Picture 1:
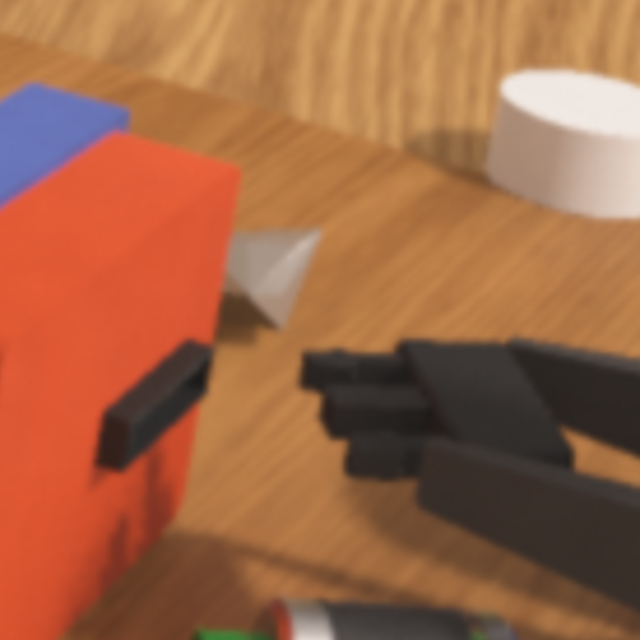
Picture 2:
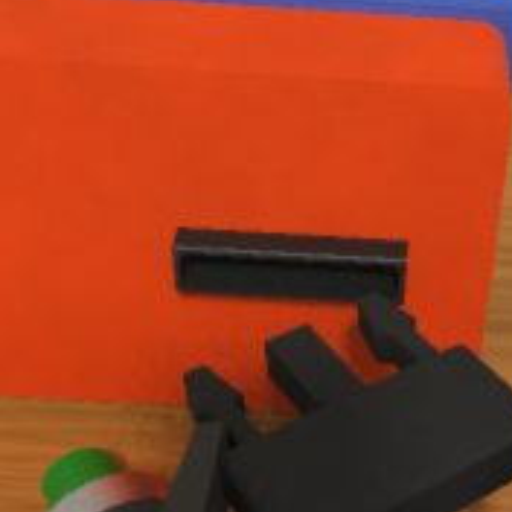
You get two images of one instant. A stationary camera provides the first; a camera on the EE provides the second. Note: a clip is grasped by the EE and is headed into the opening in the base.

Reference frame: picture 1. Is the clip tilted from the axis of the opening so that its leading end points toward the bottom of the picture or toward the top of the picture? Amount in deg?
16° down

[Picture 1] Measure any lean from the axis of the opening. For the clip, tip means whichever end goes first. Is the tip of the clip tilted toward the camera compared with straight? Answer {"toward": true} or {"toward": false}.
{"toward": true}

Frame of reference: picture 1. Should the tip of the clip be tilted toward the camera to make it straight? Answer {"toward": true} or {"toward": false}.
{"toward": false}

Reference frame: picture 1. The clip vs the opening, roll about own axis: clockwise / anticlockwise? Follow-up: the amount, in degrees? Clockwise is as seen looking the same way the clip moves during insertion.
4° anticlockwise

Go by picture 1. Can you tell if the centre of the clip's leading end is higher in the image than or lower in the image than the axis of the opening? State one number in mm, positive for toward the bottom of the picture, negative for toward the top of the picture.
-8

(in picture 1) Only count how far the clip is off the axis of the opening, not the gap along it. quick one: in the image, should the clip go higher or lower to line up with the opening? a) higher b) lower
b

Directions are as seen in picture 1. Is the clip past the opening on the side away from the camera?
No

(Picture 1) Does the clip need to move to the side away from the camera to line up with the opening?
Yes
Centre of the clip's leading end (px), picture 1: [324, 412]
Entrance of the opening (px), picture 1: [171, 409]
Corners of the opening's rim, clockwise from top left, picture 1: [134, 426], [212, 355], [206, 392], [127, 465]
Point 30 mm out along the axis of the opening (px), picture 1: [327, 460]
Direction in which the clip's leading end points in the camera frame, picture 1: [-0.99, -0.03, -0.11]
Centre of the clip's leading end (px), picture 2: [285, 347]
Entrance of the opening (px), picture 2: [290, 277]
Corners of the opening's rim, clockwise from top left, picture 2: [179, 253], [399, 266], [397, 300], [182, 288]
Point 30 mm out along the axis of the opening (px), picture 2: [272, 395]
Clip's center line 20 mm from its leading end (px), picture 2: [355, 423]
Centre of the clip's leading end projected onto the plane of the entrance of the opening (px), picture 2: [300, 242]
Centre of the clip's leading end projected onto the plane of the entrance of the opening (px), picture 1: [181, 367]

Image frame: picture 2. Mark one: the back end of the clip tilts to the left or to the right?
right
